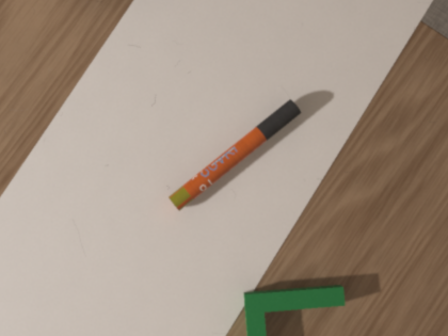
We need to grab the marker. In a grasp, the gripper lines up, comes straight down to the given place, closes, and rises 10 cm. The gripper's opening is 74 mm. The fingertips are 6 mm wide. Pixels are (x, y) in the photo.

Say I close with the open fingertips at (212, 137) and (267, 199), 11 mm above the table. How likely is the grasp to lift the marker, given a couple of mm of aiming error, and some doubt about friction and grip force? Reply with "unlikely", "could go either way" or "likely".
could go either way
